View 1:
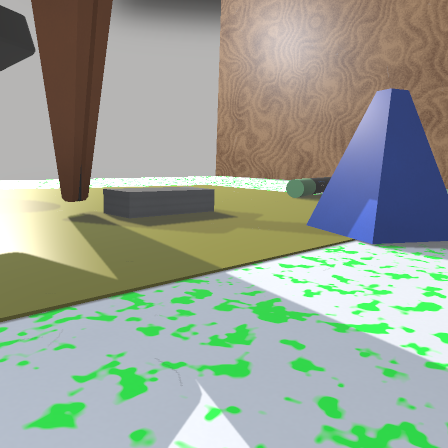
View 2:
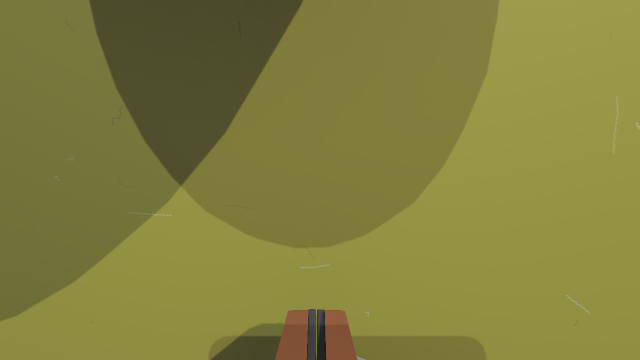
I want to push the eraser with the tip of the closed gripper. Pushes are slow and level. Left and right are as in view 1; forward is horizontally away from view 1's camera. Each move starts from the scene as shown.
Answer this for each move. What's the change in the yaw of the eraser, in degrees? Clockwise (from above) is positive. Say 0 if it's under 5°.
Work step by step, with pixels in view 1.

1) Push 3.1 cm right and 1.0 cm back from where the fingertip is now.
Center of mass: (161, 200)
Path: (75, 201) to (130, 205)
Looking along the push, its line passes 2.6 cm right of the center of mass.
Pushing on the right turns it counterclockwise.
Answer: -27

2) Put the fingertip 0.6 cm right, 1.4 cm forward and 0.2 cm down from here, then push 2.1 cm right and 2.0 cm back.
Center of mass: (161, 200)
Path: (94, 202) to (123, 207)
Looking along the push, its line passes 2.5 cm right of the center of mass.
Pushing on the right turns it counterclockwise.
Answer: -23

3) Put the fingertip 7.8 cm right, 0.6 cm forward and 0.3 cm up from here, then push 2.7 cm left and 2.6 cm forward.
Center of mass: (161, 200)
Path: (222, 200) to (177, 194)
Looking along the push, its line passes 1.8 cm right of the center of mass.
Pushing on the right turns it counterclockwise.
Answer: -37

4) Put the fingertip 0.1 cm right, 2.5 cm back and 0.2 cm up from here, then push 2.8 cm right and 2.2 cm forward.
Center of mass: (161, 200)
Path: (58, 200) to (127, 198)
Looking along the push, its line passes 0.3 cm right of the center of mass.
That leaves almost no lever to turn it.
Answer: 0

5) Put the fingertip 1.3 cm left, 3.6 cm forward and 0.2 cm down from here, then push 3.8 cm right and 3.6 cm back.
Center of mass: (161, 200)
Path: (74, 197) to (123, 205)
Looking along the push, its line passes 2.3 cm right of the center of mass.
Pushing on the right turns it counterclockwise.
Answer: -18
